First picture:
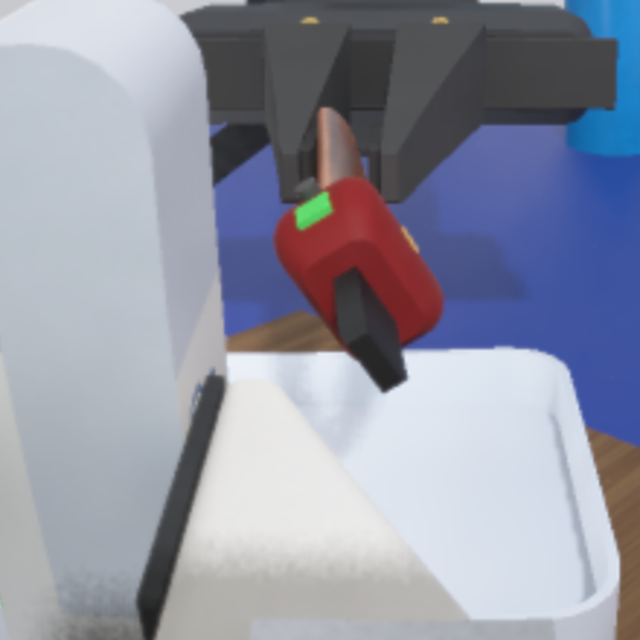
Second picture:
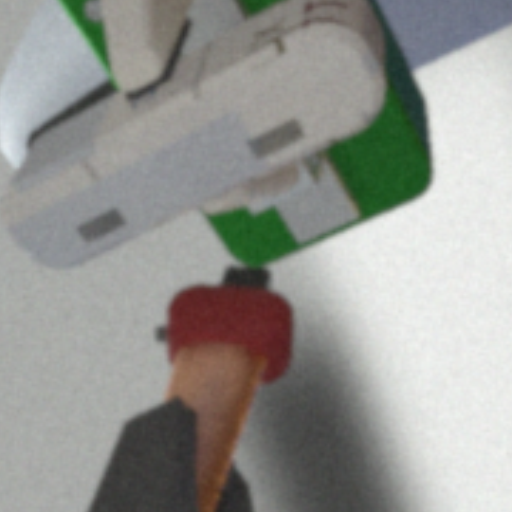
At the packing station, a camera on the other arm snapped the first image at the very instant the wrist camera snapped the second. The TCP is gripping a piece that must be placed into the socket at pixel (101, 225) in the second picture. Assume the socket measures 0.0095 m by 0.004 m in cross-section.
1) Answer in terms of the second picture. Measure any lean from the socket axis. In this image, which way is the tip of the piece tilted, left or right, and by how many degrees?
Right, 5 degrees

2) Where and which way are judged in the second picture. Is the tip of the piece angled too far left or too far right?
Too far right

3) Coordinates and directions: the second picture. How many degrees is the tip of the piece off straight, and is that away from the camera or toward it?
4°, away from the camera

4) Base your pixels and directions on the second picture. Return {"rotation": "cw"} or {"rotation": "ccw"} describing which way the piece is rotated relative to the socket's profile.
{"rotation": "cw"}

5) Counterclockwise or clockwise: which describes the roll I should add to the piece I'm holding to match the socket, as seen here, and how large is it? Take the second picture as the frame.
Counterclockwise, 31°.

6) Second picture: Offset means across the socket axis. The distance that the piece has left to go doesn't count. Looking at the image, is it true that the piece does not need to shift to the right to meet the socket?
Yes

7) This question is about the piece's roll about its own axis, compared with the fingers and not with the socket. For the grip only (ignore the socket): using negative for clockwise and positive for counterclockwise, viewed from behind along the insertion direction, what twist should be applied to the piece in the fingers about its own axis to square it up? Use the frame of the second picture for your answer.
31°

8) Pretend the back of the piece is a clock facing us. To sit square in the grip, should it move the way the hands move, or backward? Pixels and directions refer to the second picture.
It should move backward, 31°.

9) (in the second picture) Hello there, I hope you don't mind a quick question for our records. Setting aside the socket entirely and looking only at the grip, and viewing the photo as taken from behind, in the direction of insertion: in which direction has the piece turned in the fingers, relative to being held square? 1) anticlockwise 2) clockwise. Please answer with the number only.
2
